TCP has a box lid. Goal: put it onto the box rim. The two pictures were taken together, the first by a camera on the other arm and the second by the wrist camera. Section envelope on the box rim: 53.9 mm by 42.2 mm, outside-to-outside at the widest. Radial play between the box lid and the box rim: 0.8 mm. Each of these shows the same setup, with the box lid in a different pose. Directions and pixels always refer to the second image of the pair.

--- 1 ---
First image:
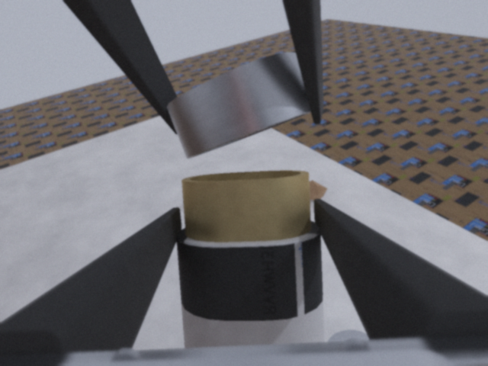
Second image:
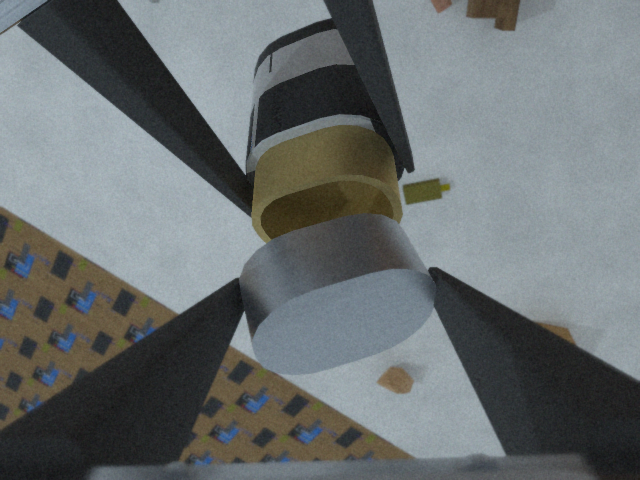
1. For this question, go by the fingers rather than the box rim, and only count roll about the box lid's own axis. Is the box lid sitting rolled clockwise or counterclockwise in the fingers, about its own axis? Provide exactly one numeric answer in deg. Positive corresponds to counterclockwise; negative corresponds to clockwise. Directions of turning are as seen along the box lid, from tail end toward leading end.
1.0
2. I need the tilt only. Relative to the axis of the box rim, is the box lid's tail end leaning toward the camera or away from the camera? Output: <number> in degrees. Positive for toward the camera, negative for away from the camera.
7.8
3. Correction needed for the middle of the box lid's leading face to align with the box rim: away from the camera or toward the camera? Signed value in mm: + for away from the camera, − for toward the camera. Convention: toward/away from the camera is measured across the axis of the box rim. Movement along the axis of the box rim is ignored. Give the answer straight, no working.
-6

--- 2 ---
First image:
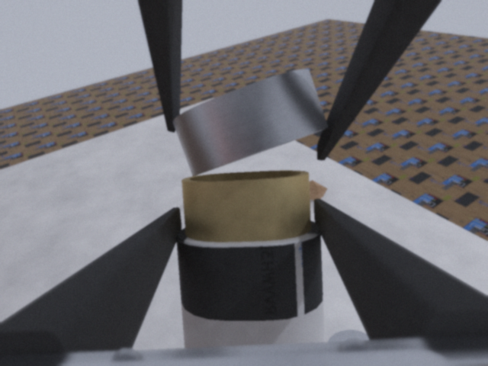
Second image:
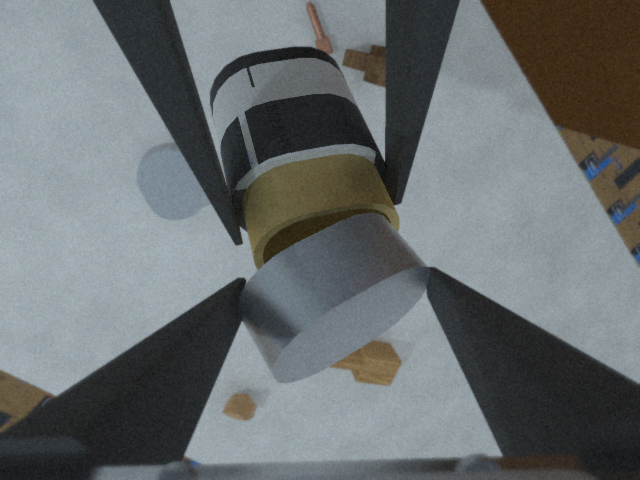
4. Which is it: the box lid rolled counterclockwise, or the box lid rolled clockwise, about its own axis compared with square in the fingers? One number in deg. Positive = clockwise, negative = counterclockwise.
6.2
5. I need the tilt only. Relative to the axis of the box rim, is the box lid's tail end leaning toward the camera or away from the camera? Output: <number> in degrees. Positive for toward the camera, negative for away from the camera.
-3.4
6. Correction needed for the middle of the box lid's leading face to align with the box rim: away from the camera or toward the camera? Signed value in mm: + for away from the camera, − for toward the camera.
1

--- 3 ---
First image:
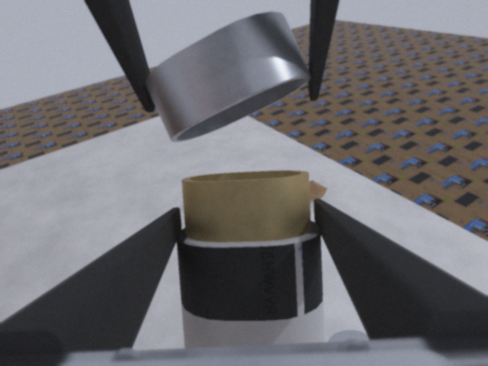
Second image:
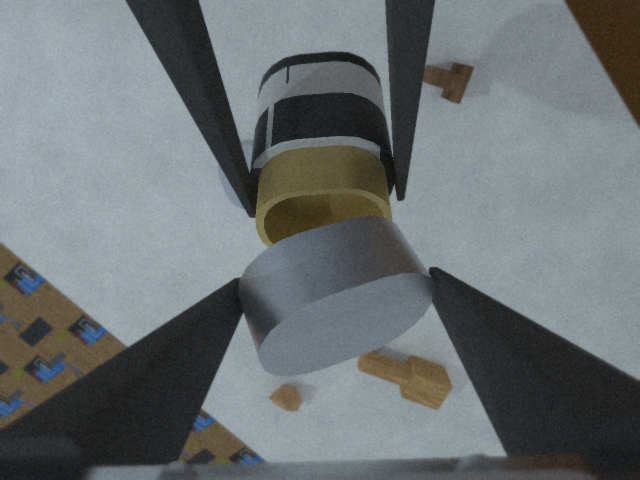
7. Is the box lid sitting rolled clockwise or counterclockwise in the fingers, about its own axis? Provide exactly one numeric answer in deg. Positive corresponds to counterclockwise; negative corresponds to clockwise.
-6.7
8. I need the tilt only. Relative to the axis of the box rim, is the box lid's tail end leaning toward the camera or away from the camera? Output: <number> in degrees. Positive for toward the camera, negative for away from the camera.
0.6
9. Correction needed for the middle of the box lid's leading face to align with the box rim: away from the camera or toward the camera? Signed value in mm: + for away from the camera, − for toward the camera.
8

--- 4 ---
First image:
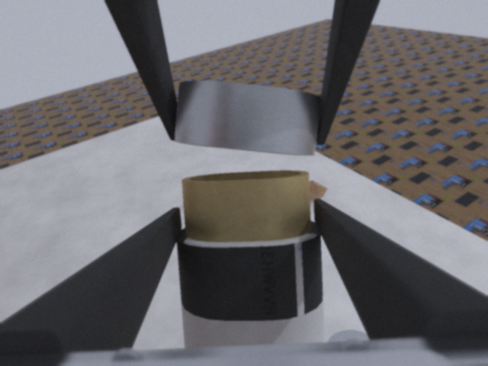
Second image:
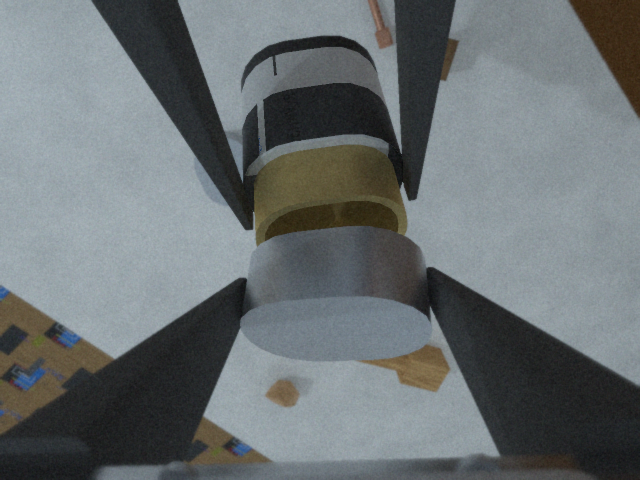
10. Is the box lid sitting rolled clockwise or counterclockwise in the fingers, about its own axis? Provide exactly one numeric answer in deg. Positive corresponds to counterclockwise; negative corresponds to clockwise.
10.3
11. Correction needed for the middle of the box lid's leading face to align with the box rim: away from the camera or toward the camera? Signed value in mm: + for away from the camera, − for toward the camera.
-3

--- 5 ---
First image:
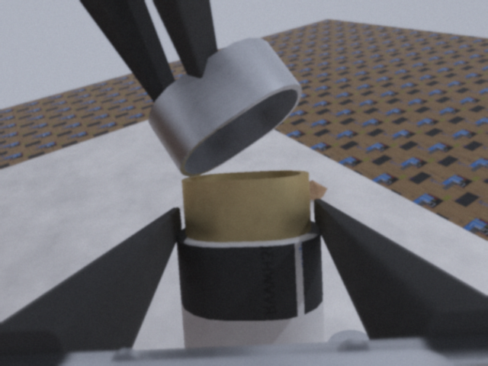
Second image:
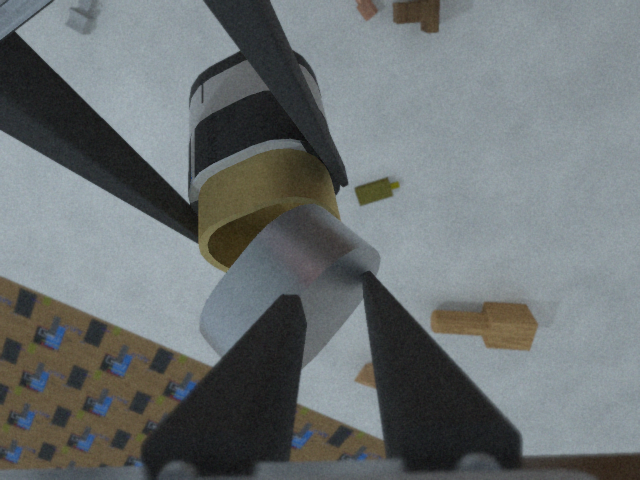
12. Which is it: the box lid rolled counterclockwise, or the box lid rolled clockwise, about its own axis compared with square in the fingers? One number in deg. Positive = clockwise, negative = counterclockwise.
-23.4
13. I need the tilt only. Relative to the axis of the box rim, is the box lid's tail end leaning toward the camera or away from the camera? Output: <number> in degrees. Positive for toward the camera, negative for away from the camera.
2.4
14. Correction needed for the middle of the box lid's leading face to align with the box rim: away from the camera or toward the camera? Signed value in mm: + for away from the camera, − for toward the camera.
3

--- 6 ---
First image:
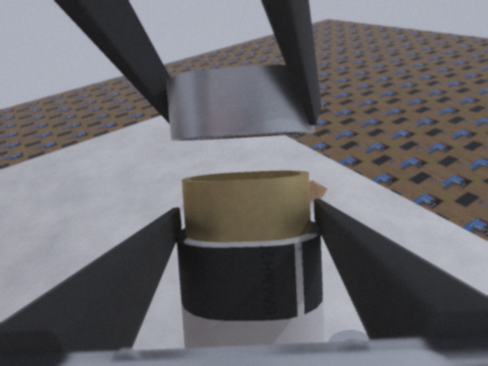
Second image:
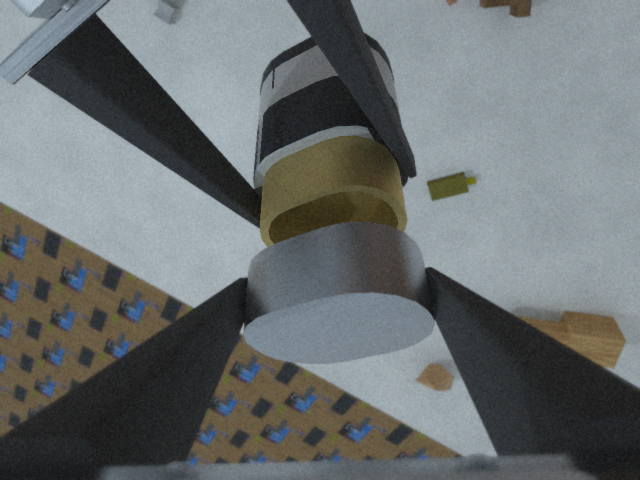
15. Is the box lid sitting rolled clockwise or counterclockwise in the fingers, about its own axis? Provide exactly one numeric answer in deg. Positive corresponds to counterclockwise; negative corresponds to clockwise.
24.4
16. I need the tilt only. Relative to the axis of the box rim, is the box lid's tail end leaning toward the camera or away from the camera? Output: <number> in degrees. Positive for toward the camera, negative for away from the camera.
-0.2
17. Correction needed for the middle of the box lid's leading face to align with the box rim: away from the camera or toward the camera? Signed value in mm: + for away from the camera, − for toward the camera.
0
